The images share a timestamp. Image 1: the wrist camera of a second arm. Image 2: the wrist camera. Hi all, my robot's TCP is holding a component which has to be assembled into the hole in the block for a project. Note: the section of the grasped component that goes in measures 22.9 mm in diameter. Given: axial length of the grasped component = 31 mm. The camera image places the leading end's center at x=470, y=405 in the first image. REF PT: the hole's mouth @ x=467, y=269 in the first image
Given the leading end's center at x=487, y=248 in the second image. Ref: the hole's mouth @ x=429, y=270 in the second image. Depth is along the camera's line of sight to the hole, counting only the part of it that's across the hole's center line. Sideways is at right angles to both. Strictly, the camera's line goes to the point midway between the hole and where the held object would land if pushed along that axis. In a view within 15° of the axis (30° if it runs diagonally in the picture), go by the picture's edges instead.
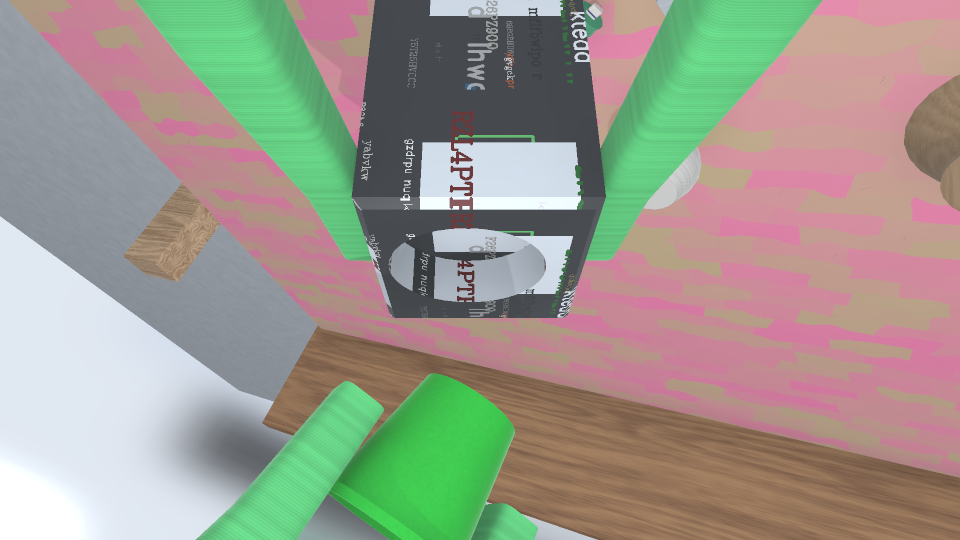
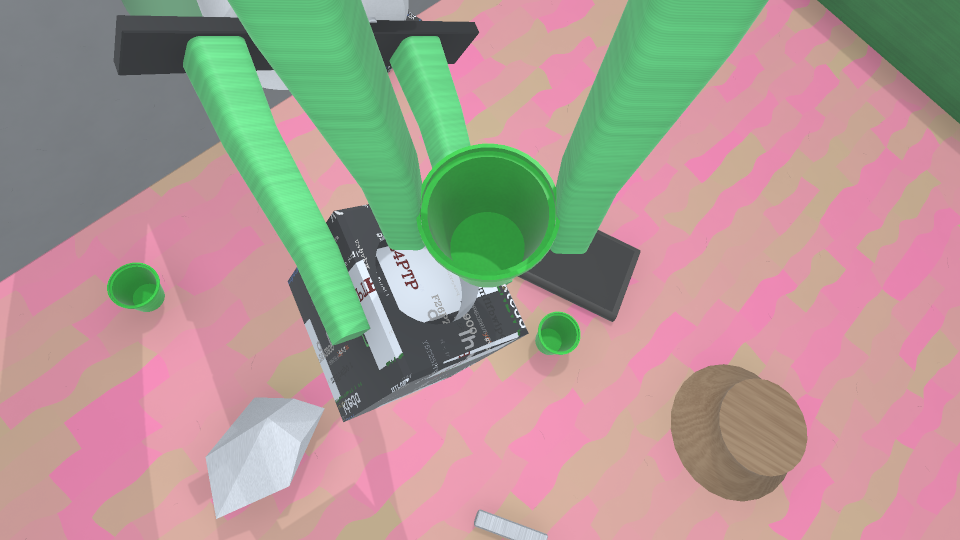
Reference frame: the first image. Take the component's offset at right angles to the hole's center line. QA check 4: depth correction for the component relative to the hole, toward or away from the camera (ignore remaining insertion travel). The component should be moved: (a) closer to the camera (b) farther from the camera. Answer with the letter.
a
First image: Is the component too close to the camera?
No.
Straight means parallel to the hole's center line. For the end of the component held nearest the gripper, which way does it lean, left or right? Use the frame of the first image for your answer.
left
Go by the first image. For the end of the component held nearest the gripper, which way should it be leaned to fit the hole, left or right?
right
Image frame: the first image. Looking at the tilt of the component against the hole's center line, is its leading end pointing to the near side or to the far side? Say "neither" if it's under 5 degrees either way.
neither
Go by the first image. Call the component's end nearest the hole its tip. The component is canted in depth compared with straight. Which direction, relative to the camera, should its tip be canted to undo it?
Toward the camera
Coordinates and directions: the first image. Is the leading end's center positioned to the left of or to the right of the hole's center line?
Right
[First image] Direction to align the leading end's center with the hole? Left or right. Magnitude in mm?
0.8 mm left
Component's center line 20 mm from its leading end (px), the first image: x=418, y=485
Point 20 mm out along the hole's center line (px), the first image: x=466, y=350
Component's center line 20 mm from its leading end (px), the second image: x=487, y=224
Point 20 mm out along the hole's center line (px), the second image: x=458, y=243
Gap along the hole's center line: 30.4 mm
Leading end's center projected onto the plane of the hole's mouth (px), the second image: x=439, y=287
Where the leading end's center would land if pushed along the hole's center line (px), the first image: x=470, y=282
